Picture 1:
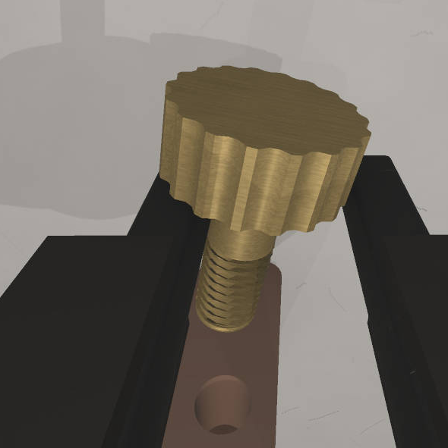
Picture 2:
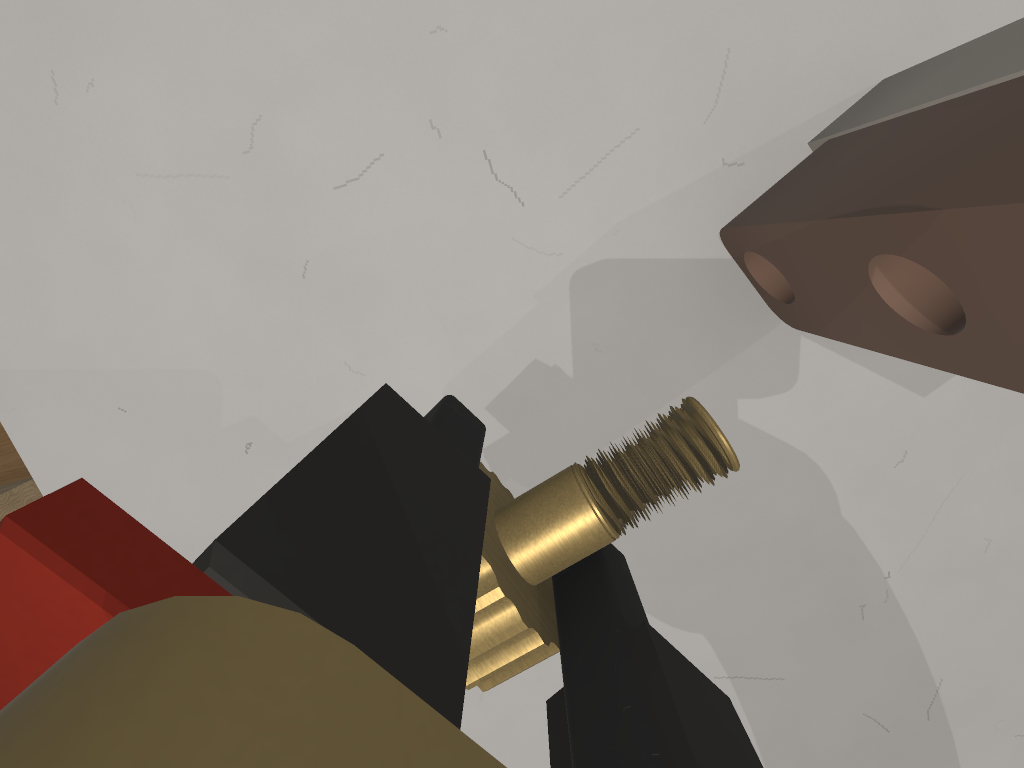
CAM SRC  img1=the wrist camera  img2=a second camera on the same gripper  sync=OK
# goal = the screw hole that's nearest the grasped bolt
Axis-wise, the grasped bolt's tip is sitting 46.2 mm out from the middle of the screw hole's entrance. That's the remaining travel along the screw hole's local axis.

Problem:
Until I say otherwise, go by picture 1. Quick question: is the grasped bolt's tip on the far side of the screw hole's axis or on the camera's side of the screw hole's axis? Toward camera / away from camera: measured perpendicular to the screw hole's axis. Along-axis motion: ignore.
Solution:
Far side
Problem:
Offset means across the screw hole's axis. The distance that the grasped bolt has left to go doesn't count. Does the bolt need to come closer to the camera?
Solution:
Yes.
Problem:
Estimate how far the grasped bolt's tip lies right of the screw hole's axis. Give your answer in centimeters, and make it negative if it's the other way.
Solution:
0.06
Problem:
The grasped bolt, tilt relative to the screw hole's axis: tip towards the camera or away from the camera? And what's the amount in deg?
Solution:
Away, 1 deg
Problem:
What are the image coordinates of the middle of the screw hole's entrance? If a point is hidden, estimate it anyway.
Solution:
[223, 402]
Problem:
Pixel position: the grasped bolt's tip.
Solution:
[225, 306]
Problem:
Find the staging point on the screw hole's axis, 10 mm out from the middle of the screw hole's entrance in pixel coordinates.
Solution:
[223, 387]
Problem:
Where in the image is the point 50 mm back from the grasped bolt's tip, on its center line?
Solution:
[253, 179]
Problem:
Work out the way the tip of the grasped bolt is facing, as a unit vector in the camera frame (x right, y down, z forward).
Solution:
[-0.21, 0.85, 0.48]
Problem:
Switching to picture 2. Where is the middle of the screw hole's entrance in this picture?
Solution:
[913, 295]
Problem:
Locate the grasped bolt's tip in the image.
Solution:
[714, 431]
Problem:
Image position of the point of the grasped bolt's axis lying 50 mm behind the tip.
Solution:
[525, 540]
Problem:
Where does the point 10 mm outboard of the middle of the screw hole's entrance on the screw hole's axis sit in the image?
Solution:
[870, 328]
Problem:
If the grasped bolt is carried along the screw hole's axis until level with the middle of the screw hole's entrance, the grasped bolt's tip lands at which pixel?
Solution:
[895, 293]
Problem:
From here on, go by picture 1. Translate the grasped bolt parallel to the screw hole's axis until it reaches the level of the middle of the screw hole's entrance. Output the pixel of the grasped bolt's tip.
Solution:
[225, 389]
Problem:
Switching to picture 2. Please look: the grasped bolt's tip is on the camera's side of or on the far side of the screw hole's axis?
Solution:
Far side
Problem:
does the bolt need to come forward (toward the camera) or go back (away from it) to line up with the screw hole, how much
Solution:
forward, 4.5 mm
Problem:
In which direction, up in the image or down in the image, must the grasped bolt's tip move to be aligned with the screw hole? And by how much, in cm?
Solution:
Down, 0.24 cm
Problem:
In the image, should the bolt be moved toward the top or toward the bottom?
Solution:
Bottom
